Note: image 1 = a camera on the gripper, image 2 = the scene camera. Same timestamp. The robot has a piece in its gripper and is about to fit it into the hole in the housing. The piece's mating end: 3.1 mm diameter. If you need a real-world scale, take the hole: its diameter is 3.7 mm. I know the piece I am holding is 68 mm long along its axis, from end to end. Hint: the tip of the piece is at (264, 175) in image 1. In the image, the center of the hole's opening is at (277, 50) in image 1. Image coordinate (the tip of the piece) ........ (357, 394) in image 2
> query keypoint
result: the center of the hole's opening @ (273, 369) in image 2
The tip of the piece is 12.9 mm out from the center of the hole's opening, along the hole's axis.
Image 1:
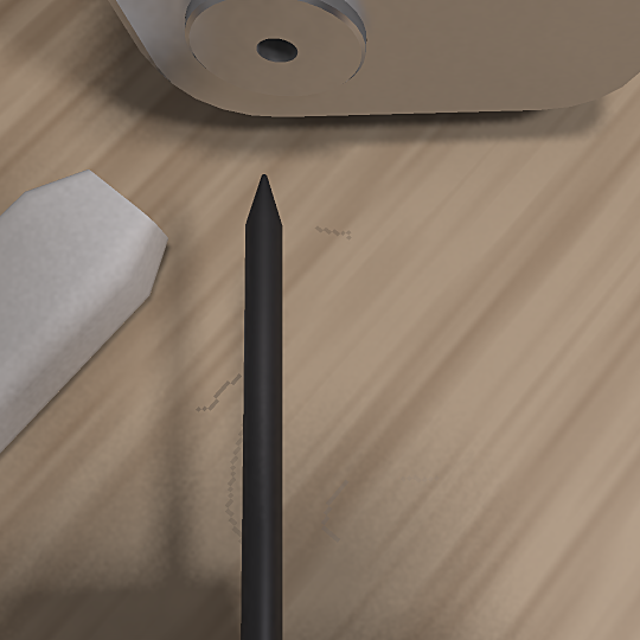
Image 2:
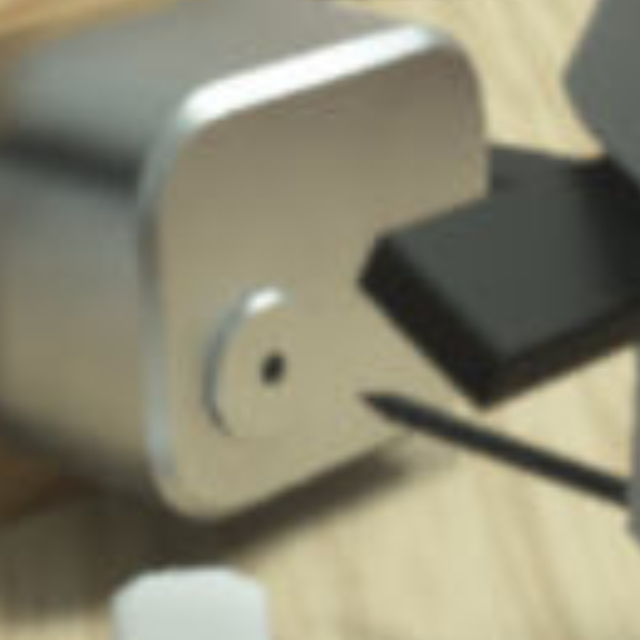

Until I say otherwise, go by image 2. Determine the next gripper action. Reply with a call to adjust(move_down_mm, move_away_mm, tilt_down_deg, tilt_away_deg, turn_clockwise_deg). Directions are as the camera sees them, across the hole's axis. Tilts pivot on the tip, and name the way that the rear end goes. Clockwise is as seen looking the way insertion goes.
adjust(0.2, 0.7, -2, -3, 0)
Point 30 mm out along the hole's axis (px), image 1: (263, 369)
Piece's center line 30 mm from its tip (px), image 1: (262, 532)
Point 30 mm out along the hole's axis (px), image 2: (485, 439)
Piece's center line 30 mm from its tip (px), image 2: (585, 479)
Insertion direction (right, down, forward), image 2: [-0.80, -0.20, 0.57]
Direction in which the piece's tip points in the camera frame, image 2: [-0.81, -0.23, 0.54]
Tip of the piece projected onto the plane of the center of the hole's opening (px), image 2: (269, 365)
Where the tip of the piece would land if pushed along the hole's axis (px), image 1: (270, 47)

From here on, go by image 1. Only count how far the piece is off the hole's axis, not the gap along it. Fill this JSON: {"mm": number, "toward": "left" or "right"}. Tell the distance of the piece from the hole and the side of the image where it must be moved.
{"mm": 1, "toward": "right"}

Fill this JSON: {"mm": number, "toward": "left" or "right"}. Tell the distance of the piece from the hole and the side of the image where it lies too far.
{"mm": 1, "toward": "left"}
